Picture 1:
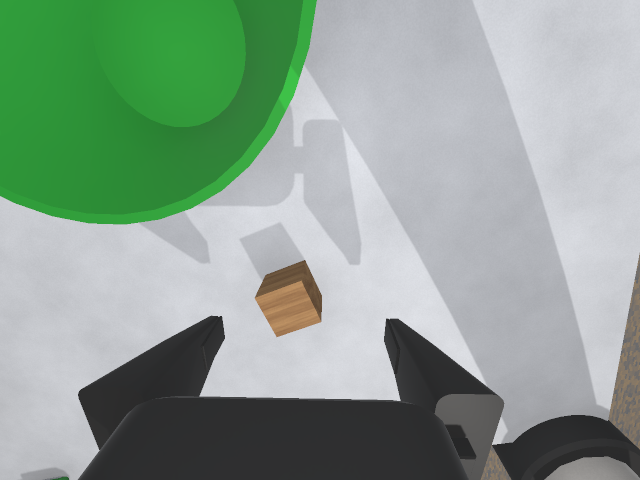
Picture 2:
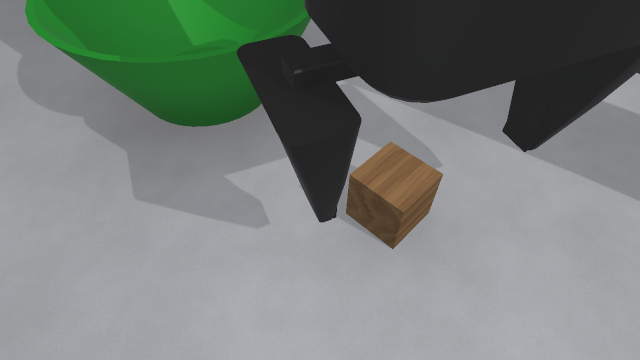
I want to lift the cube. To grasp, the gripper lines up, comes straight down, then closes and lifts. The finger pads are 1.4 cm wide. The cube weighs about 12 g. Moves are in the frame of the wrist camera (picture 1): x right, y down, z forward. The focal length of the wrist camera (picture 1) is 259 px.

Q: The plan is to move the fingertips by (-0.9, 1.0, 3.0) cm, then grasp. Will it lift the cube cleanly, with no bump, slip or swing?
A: No.
